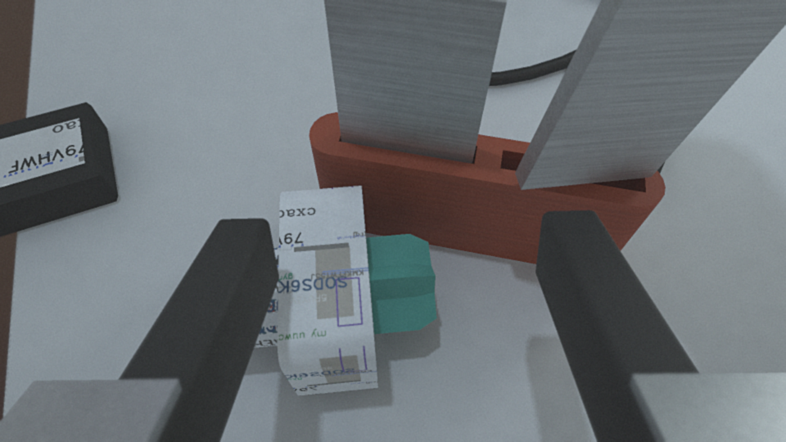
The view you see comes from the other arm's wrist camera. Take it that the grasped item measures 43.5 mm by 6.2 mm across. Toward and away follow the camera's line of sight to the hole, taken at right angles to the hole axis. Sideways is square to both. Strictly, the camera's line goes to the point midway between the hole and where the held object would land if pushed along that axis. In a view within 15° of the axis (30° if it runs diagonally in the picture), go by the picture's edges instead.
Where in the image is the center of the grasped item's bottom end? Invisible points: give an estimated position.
(583, 175)
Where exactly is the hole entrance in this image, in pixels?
(572, 170)
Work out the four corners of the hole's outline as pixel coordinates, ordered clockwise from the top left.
(502, 149), (644, 173), (646, 192), (500, 168)
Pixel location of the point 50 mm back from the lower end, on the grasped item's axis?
(675, 44)
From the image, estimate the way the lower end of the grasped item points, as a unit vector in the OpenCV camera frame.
[-0.10, 0.52, 0.85]
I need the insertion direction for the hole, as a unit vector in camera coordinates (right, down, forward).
[0.00, 0.53, 0.85]
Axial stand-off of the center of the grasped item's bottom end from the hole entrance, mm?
3.0 mm
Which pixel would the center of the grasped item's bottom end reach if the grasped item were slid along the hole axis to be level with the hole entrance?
(580, 181)
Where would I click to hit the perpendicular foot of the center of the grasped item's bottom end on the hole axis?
(575, 164)
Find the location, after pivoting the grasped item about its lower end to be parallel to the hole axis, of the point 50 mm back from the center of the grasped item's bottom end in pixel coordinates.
(654, 42)
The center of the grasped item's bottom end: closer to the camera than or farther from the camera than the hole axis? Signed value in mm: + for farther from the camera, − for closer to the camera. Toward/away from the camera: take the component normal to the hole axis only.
-2.6
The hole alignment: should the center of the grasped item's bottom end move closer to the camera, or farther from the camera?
farther
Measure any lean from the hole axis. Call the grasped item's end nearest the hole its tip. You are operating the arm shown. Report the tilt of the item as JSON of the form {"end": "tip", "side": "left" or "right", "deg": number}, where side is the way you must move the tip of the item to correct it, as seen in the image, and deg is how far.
{"end": "tip", "side": "right", "deg": 4.8}
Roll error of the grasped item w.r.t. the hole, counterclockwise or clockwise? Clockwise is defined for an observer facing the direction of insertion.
counterclockwise
